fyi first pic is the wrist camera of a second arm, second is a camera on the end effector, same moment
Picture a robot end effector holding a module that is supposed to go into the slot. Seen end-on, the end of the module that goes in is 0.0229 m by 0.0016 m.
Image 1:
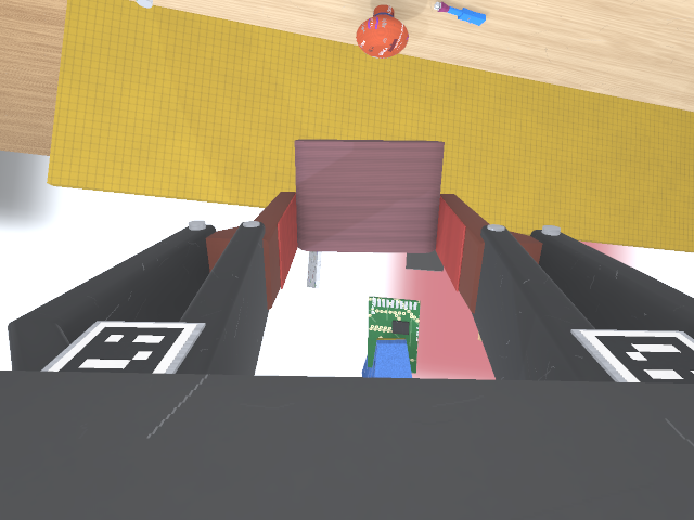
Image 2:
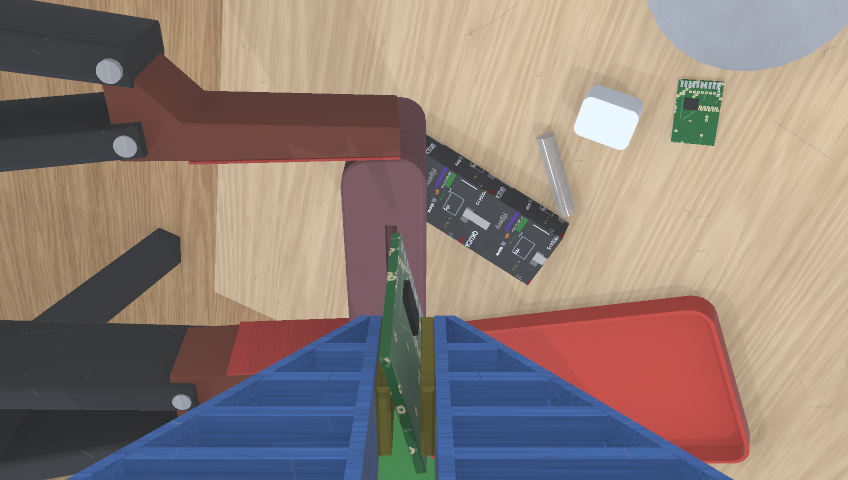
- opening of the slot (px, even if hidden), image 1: (366, 245)
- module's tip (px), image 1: (394, 298)
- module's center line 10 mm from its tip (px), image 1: (393, 319)
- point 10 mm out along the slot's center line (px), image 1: (365, 268)
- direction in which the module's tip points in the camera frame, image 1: [0.00, -0.95, -0.31]
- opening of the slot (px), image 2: (392, 271)
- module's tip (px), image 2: (410, 284)
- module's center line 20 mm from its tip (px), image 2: (407, 349)
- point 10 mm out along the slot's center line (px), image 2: (390, 295)
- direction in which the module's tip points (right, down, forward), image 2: [0.01, -0.48, 0.88]
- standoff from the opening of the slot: 26 mm
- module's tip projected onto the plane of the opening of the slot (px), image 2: (412, 220)
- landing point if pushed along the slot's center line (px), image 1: (397, 242)

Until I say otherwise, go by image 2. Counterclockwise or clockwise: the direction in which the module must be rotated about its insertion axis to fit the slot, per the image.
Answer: clockwise

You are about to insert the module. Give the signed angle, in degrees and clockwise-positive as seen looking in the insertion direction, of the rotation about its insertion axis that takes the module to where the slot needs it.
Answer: +13°

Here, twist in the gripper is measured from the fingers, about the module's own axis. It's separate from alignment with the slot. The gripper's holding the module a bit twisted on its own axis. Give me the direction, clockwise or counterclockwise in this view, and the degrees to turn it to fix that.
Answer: Clockwise, 13°

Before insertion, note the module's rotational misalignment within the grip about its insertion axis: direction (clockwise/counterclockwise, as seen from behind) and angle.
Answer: Counterclockwise, 13°

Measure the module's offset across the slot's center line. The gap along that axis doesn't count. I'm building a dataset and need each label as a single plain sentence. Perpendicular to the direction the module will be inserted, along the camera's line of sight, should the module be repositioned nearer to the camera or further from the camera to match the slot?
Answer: It should be repositioned further from the camera.
